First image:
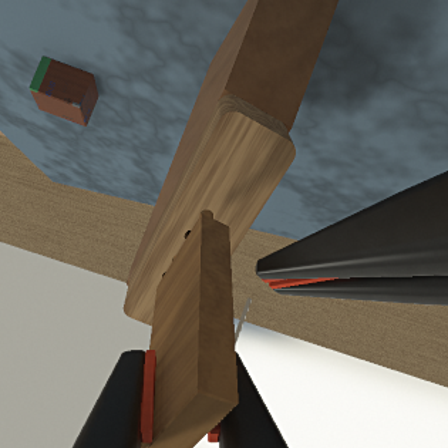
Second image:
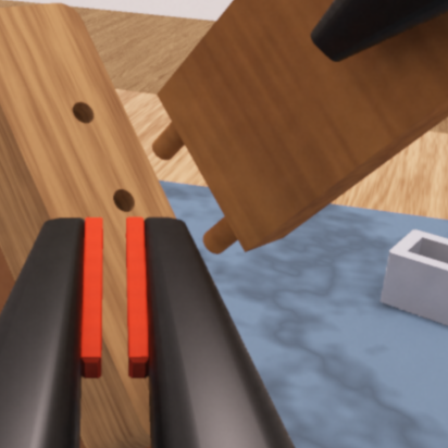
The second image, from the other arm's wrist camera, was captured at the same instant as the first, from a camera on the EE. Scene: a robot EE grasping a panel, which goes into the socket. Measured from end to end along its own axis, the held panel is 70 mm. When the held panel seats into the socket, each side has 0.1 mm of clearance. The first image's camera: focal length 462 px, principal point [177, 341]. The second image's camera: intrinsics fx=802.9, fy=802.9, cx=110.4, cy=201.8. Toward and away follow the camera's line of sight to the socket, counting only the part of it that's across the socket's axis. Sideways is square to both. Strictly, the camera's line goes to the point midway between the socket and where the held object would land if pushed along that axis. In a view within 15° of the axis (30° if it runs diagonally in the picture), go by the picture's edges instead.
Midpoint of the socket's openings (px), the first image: [179, 257]
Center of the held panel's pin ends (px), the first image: [191, 238]
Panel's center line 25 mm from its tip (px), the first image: [189, 290]
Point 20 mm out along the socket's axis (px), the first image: [176, 289]
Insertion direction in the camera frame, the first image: [0.04, -0.65, 0.76]
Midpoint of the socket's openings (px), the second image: [103, 156]
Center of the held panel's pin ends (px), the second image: [186, 196]
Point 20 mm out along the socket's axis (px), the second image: [162, 102]
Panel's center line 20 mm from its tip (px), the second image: [252, 133]
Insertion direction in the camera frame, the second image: [-0.49, 0.39, 0.78]
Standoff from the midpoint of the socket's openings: 13 mm
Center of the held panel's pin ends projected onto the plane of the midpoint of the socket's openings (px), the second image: [146, 225]
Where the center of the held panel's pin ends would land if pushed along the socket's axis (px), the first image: [192, 219]
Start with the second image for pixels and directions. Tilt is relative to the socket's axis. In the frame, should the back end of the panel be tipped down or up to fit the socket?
down
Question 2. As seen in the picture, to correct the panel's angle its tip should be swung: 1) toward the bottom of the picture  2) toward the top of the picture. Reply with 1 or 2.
2
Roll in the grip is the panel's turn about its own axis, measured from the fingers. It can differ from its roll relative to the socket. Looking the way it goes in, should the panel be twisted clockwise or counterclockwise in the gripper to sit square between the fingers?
It should be twisted counterclockwise in the gripper.
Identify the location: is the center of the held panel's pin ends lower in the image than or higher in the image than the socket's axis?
Lower
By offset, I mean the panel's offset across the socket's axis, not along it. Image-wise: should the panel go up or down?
Up
